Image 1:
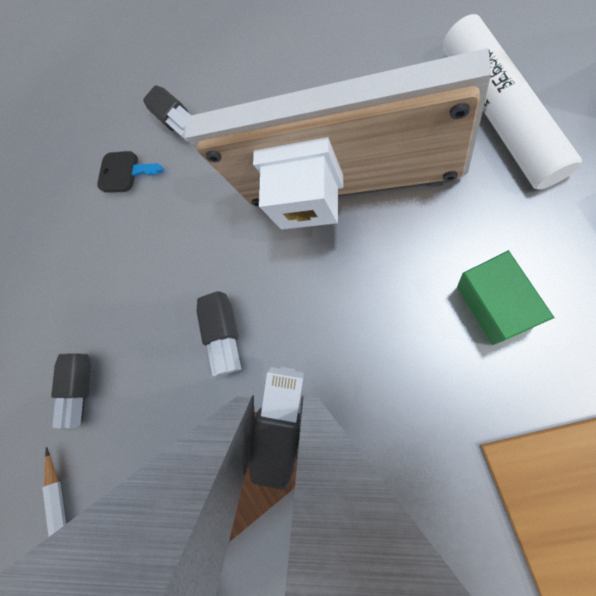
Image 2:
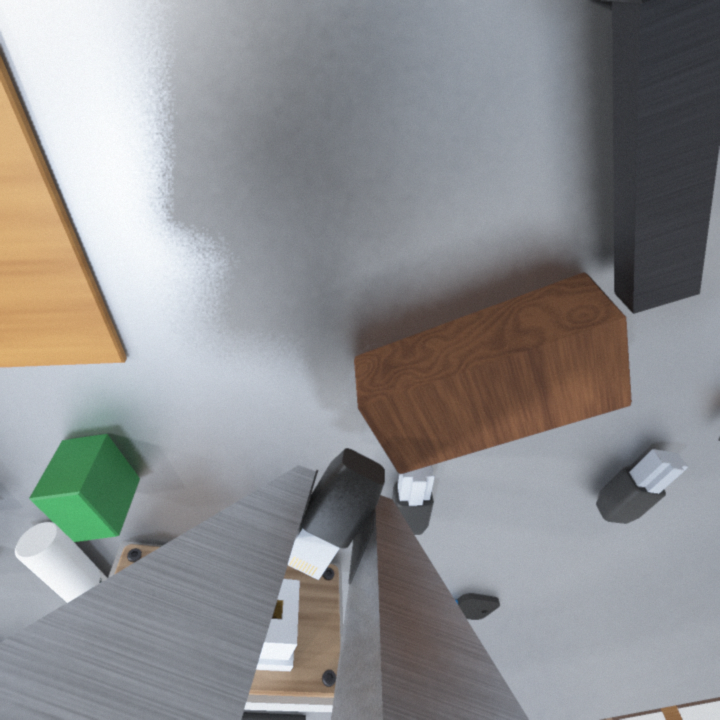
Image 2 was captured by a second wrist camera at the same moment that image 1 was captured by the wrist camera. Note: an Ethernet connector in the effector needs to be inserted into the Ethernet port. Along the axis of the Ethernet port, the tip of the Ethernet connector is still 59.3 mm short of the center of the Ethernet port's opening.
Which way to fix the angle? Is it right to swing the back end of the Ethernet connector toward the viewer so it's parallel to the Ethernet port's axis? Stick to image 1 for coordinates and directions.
yes
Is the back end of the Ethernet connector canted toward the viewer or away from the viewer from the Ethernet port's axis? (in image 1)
away
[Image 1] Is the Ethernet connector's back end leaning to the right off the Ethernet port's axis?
no
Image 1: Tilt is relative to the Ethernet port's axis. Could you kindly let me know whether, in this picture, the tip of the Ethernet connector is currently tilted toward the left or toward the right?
The tip is tilted toward the right.
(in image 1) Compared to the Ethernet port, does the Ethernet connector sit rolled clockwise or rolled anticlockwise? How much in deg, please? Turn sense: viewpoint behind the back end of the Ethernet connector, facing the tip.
clockwise, 15°
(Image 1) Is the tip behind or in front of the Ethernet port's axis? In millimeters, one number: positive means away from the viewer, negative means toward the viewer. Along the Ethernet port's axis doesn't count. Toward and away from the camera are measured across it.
-10.5
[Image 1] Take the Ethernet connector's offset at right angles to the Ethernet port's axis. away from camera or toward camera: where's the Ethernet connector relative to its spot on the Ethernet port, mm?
toward camera, 10.5 mm
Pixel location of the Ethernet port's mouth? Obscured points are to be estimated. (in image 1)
(300, 215)
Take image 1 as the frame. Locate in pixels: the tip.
(286, 372)
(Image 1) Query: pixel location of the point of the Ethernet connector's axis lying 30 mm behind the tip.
(273, 457)
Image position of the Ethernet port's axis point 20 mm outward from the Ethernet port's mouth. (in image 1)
(299, 265)
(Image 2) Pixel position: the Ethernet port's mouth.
(267, 608)
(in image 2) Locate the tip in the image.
(302, 562)
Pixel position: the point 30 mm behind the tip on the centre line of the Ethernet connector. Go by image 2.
(350, 486)
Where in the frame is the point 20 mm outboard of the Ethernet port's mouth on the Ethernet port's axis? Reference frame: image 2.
(277, 584)
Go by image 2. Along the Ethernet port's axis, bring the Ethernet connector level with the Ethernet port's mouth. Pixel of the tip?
(266, 641)
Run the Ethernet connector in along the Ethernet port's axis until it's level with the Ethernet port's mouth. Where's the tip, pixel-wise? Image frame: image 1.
(288, 203)
